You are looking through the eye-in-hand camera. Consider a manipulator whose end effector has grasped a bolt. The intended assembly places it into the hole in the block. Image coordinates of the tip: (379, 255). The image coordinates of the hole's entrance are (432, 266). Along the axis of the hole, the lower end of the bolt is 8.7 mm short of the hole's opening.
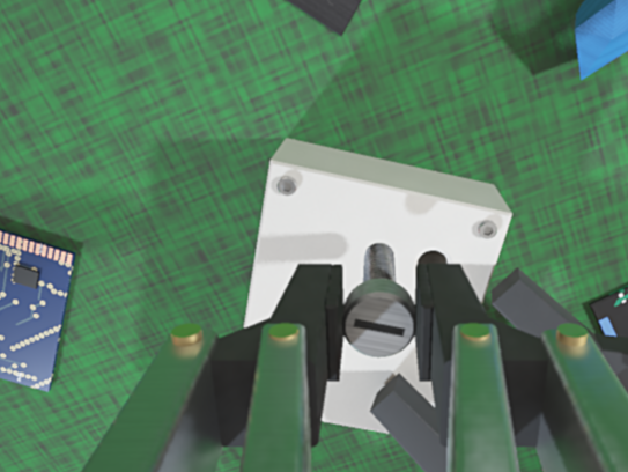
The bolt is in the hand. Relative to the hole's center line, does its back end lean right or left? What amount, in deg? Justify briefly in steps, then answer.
Tip at (379, 255)
30 mm back along its center line: (379, 309)
If it were straight, that would be at (379, 309)
The difference has a component of 0.0 px left
At about 4.68 px/mm, that's 0.0 / 4.68 = 0.0 mm
Its back end leans asin(0.0 / 30) = 0° that way
Answer: 0 deg
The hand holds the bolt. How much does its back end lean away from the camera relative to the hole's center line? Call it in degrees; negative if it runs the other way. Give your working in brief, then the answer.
Tip at (379, 255)
30 mm back along its center line: (379, 309)
If it were straight, that would be at (379, 309)
The difference has a component of 0.0 px toward the camera
At about 4.17 px/mm, that's 0.0 / 4.17 = 0.0 mm
Its back end leans asin(0.0 / 30) = 0° that way
Answer: 0
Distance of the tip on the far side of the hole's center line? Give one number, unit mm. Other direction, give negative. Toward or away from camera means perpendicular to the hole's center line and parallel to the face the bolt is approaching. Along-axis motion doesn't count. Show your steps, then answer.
Tip at (379, 255), hole at (432, 266)
Gap along the axis ≈ 8.7 mm
Pushed straight in, it lands at (379, 243)
Its miss has a component of 28.6 px toward the camera
Scale that way ≈ 3.36 px/mm
Offset = 28.6 / 3.36 = 8.5 mm
Answer: -8.5
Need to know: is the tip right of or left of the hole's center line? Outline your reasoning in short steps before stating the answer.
Tip at (379, 255), hole at (432, 266)
Gap along the axis ≈ 8.7 mm
Pushed straight in, it lands at (379, 243)
Its miss has a component of 50.6 px left
Scale that way ≈ 3.64 px/mm
Offset = 50.6 / 3.64 = 13.9 mm
Answer: left
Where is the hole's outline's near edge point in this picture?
(431, 251)
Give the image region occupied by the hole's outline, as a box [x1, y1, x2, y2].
[417, 251, 448, 280]
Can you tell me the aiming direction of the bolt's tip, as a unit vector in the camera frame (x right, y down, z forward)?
[0.00, -0.39, 0.92]
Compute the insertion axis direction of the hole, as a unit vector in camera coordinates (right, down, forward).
[0.00, -0.39, 0.92]
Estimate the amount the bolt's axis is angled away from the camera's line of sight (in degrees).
23 deg
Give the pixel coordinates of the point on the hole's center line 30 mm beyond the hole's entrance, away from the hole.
(443, 318)
